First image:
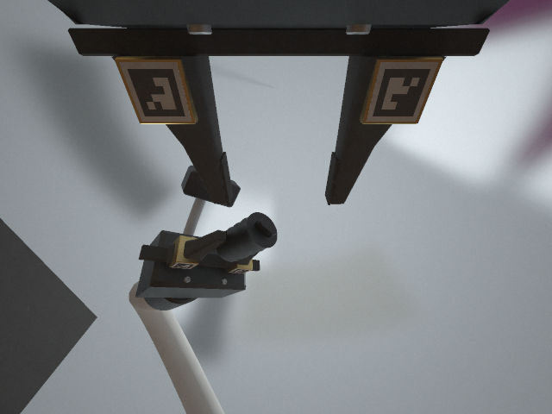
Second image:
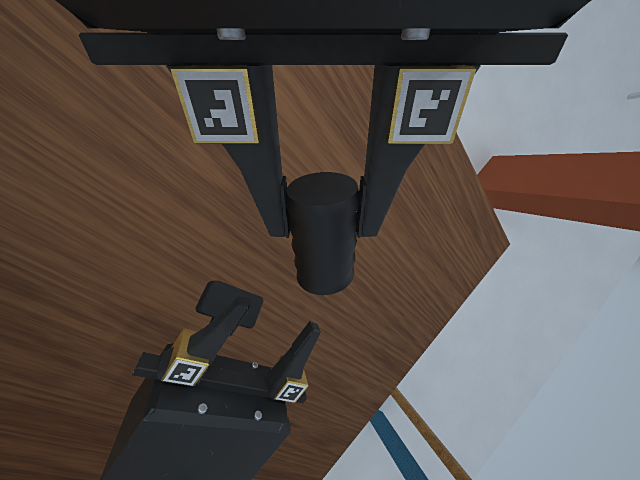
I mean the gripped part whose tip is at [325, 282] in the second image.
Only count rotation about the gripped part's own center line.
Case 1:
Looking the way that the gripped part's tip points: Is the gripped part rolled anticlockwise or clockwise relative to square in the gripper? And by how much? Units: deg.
26 deg anticlockwise

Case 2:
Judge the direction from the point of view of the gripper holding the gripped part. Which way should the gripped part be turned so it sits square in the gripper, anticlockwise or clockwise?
Clockwise

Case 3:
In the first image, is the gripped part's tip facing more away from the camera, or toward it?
Toward

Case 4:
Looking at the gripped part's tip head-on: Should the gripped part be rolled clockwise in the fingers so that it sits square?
No
